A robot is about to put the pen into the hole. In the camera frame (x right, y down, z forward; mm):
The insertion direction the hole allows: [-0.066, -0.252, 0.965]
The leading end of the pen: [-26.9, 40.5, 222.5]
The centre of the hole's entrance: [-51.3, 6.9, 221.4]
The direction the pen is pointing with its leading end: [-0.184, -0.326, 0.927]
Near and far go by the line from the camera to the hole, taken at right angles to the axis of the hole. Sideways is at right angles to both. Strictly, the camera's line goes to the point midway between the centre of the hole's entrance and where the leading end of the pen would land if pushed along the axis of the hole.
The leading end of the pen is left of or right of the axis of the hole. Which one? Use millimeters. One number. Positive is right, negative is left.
32.7

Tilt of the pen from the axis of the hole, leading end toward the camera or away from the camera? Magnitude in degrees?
Toward, 2°

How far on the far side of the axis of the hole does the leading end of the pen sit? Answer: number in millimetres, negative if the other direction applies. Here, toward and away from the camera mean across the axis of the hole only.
23.9

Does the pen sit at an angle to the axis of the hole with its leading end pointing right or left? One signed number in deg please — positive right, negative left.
-8
